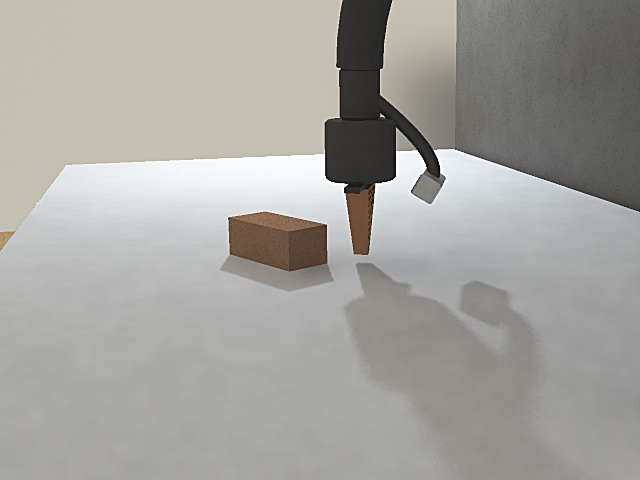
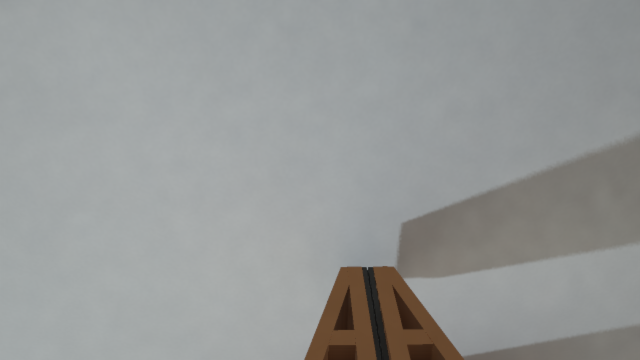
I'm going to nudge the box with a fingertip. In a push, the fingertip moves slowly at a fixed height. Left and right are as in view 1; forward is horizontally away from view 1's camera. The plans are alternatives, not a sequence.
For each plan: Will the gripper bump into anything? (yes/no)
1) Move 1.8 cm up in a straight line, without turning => no
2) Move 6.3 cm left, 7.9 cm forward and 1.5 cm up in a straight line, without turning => no
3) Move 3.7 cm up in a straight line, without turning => no
